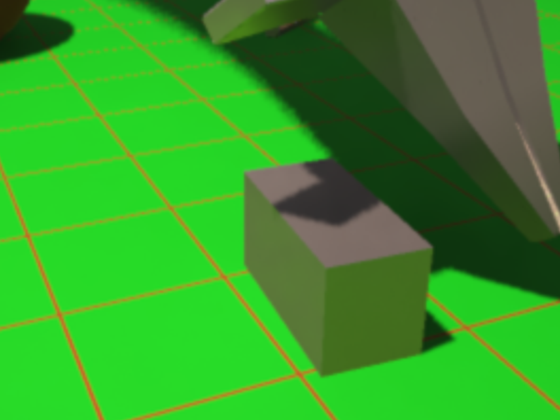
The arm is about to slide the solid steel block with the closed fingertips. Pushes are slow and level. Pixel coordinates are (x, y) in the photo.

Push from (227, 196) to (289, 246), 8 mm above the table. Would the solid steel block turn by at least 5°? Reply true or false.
false

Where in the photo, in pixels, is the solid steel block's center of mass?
(326, 257)

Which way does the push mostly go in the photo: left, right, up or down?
right
